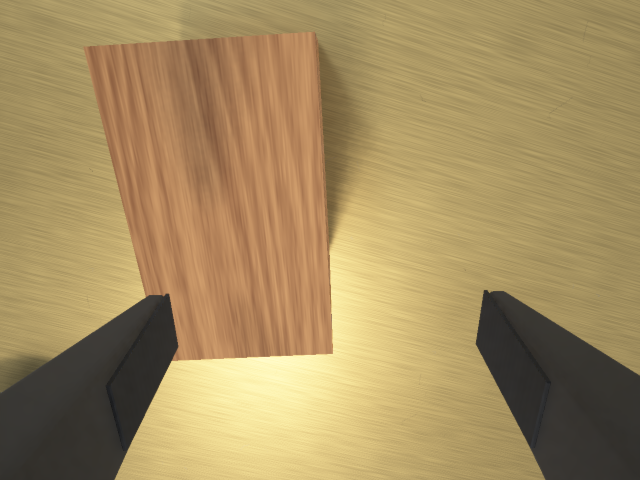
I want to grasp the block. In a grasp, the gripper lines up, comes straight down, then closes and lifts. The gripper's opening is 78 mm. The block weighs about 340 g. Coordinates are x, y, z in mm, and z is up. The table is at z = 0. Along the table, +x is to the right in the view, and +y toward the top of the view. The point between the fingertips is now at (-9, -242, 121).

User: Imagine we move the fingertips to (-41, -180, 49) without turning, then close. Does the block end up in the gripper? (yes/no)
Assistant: yes

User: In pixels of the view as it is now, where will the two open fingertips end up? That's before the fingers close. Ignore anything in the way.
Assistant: (124, 57) and (345, 53)

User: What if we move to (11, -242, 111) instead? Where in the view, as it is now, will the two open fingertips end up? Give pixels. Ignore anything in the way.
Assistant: (258, 301) and (541, 298)

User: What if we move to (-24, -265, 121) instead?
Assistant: (132, 390) and (414, 387)
